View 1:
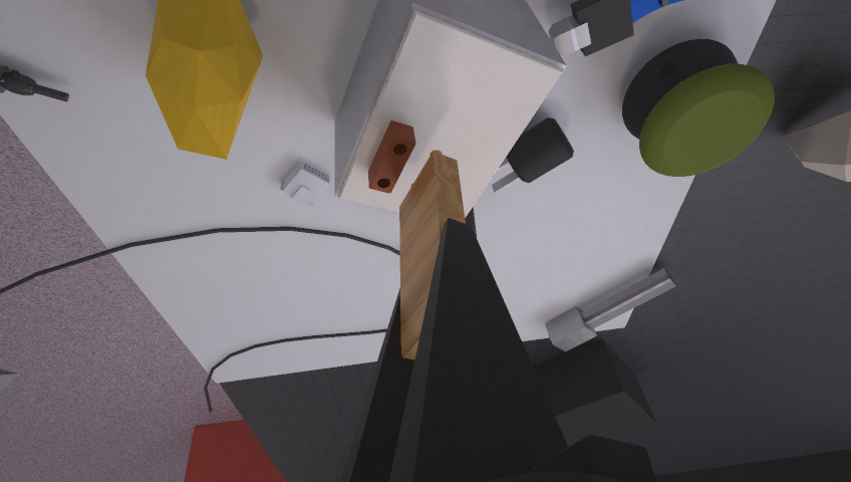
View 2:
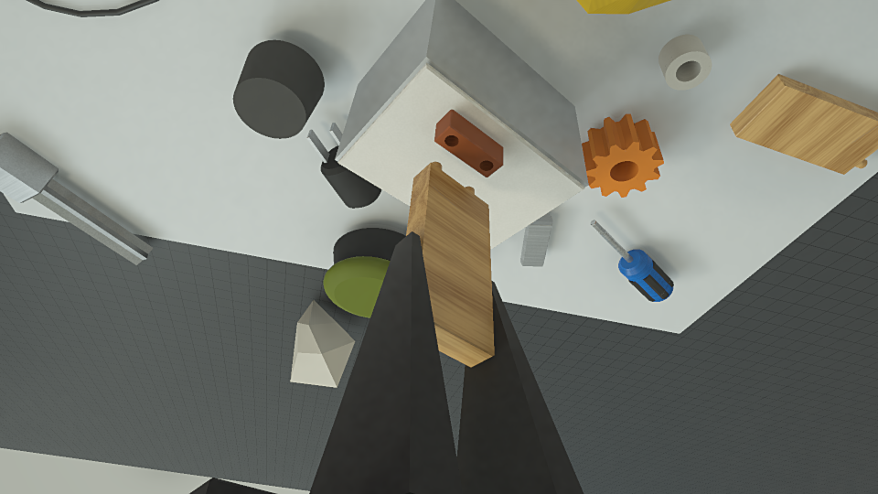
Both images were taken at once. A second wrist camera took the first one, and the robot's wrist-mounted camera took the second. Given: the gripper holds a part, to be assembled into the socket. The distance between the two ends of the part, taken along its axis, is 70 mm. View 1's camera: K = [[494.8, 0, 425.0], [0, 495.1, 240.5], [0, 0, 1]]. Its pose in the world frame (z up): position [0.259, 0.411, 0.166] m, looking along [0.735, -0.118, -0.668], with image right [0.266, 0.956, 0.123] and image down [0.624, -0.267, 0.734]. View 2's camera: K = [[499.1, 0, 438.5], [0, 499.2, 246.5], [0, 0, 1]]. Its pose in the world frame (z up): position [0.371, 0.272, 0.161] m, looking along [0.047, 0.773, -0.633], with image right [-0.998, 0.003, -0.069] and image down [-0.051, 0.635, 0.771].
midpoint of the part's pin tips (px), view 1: (426,170)
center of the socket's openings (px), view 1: (391,166)
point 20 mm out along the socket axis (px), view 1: (396,204)
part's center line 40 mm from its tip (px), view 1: (431,252)
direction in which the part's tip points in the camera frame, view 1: [-0.04, -0.74, 0.67]
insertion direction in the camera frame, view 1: [-0.12, -0.73, 0.67]
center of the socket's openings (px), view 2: (469,153)
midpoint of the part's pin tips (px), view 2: (452,178)
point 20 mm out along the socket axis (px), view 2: (467,194)
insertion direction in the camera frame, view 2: [0.07, -0.77, 0.63]
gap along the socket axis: 0.5 mm
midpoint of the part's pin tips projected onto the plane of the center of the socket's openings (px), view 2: (452,177)
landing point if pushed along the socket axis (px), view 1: (425,169)
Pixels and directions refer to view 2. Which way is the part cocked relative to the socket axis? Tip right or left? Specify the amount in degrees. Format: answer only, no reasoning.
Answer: left, 1 degree
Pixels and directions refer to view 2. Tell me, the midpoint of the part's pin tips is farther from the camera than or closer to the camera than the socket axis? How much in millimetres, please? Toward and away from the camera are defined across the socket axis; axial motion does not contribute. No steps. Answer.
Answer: farther, 11.4 mm
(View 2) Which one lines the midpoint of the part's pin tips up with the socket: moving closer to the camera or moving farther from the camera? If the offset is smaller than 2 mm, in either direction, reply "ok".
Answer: closer
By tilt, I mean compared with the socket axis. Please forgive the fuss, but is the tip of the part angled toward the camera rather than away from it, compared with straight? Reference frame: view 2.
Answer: No
